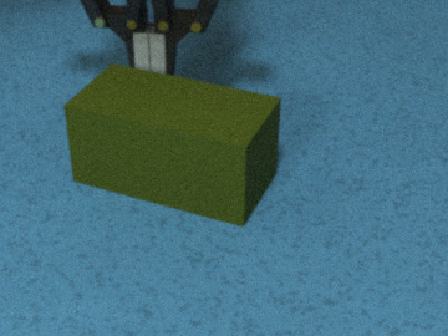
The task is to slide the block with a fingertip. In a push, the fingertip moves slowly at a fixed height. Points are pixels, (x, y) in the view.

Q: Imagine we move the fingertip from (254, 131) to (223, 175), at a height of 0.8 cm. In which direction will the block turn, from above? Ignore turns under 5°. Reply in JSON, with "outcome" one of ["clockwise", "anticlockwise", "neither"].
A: {"outcome": "clockwise"}
